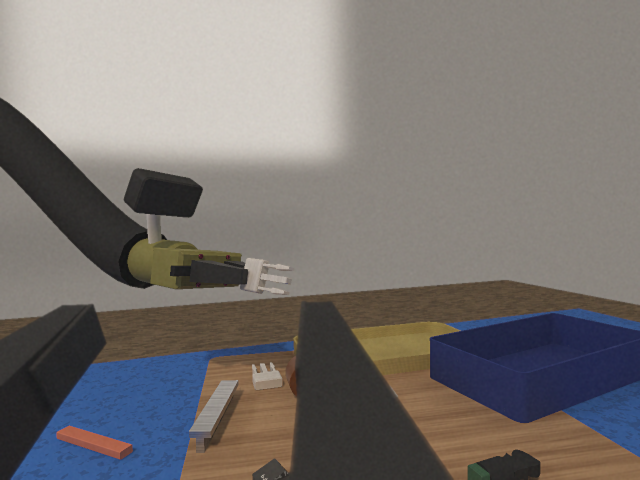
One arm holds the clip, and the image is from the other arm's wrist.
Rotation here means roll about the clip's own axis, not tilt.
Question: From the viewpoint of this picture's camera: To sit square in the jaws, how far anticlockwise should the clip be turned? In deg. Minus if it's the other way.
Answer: +11
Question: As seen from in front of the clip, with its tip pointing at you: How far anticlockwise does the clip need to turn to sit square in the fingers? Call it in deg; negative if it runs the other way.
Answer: +11
